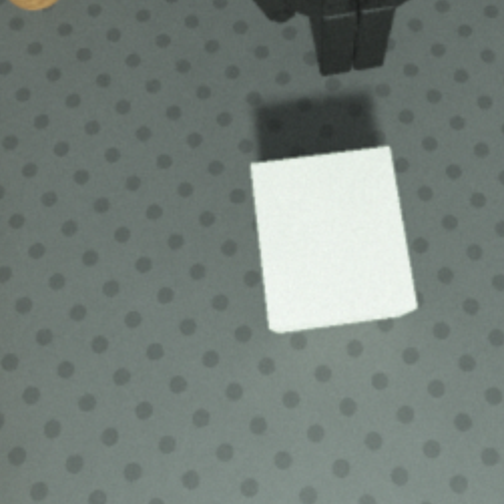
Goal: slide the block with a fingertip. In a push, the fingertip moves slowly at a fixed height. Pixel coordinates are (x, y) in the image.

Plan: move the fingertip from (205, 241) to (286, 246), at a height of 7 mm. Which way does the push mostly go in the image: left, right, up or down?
right

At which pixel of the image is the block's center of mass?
(330, 245)

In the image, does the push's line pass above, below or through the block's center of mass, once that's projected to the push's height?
Through it

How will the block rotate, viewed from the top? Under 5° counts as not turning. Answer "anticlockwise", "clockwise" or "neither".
neither
